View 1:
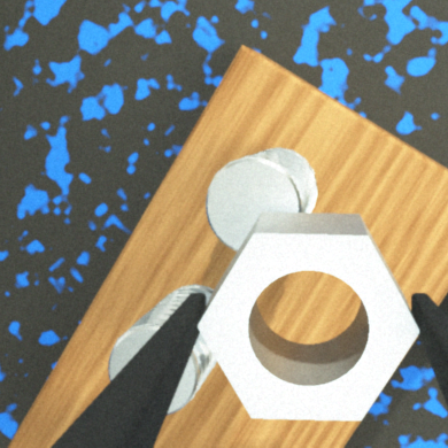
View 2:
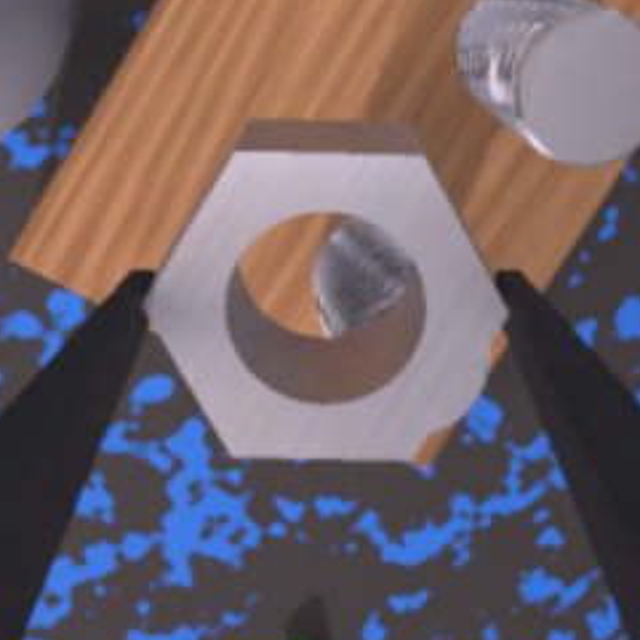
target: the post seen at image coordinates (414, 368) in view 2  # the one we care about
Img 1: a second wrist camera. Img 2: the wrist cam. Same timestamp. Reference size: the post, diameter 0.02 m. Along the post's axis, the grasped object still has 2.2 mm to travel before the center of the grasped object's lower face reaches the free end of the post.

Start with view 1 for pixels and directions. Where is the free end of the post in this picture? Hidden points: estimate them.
(252, 207)

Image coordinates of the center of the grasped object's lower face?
(308, 293)

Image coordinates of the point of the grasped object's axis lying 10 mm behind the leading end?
(308, 313)

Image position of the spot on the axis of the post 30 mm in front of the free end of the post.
(211, 238)

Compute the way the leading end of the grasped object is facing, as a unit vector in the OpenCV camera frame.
[0.00, -0.13, 0.99]

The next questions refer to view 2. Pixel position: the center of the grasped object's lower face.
(325, 254)

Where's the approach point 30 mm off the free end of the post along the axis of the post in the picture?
(477, 520)

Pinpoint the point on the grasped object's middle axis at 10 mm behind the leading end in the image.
(325, 284)

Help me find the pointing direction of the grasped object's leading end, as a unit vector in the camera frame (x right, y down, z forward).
[0.00, -0.13, 0.99]

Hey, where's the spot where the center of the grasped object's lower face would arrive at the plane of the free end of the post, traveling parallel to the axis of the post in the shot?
(323, 247)

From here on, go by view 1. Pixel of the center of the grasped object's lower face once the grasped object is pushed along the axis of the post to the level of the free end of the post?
(309, 290)

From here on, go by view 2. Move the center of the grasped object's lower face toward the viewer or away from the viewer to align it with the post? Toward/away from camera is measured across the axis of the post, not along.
away

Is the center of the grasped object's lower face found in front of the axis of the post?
yes

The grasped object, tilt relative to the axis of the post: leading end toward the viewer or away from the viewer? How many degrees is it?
4.9° away

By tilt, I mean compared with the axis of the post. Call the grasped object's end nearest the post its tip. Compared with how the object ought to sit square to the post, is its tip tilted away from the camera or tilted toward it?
Away from the camera

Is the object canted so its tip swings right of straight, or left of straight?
Right

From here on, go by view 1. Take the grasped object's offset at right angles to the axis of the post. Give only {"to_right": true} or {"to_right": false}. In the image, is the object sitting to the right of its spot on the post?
{"to_right": true}

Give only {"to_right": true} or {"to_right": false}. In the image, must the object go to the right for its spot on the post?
{"to_right": false}

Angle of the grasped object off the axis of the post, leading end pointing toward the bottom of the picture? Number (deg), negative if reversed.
-2.9

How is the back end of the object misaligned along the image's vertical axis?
Tilted down
